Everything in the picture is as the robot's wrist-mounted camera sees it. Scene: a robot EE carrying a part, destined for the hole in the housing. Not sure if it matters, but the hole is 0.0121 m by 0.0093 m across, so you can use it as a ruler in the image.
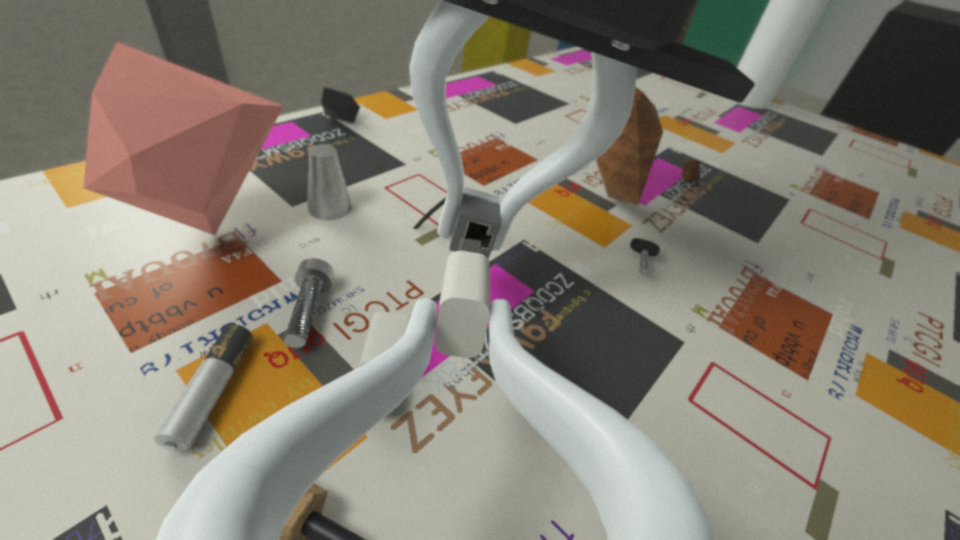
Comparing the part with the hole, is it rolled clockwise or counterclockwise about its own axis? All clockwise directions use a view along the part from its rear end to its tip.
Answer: Counterclockwise

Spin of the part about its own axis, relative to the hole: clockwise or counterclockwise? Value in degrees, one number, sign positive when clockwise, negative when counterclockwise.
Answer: -8

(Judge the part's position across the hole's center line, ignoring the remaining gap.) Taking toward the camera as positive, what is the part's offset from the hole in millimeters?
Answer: 3 mm

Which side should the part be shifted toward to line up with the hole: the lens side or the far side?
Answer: the far side

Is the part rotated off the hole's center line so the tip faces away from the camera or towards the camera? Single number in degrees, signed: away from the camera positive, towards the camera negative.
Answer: 7
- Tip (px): (468, 255)
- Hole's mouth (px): (474, 238)
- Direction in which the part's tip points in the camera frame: [0.02, -0.48, 0.88]
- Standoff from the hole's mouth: 16 mm
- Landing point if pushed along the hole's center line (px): (469, 230)
